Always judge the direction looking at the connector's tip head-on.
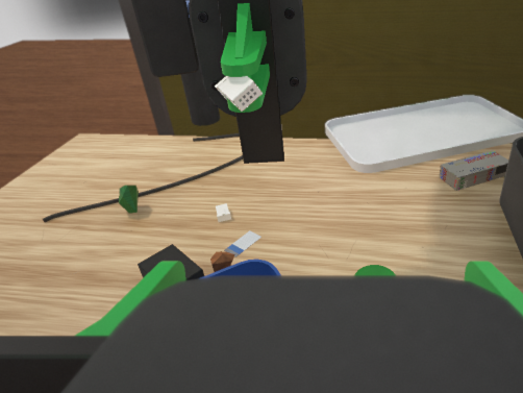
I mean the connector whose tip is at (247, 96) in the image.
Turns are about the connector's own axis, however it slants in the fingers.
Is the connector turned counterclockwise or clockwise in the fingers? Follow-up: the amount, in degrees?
Counterclockwise, 30 degrees

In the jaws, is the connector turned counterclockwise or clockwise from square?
Counterclockwise
